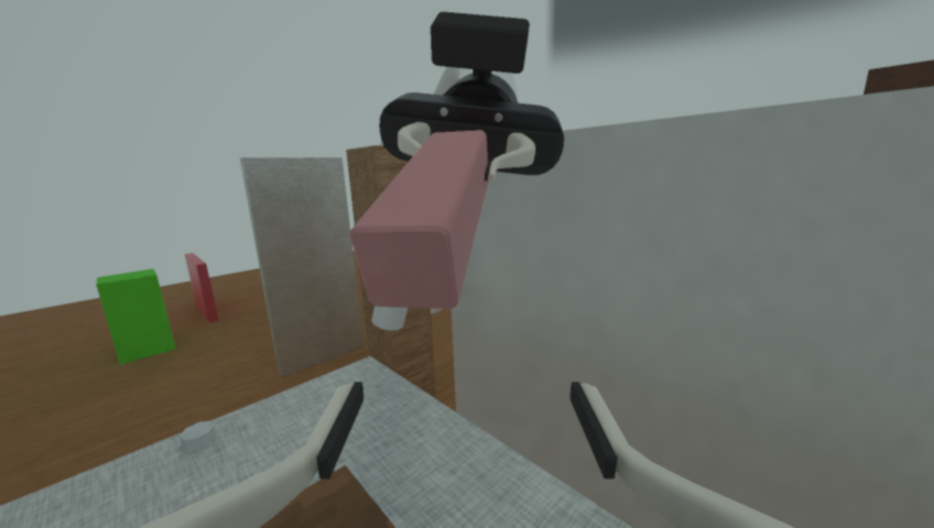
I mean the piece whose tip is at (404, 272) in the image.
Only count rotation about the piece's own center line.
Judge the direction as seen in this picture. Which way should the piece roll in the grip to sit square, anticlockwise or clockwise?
clockwise
